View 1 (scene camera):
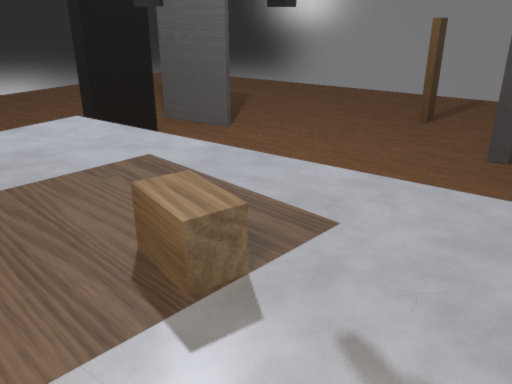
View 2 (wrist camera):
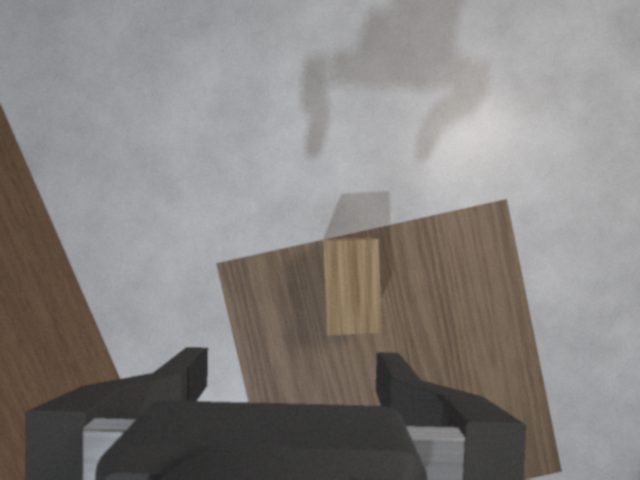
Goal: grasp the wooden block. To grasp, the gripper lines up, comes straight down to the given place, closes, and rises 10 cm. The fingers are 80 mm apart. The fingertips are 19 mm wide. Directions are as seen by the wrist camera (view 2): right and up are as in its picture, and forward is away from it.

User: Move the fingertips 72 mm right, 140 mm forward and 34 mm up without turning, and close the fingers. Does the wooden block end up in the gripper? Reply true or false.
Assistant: false

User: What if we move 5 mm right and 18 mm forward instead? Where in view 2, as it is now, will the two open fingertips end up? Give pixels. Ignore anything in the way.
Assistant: (228, 354) and (379, 358)

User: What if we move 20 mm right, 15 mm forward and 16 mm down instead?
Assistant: (256, 387) and (410, 391)
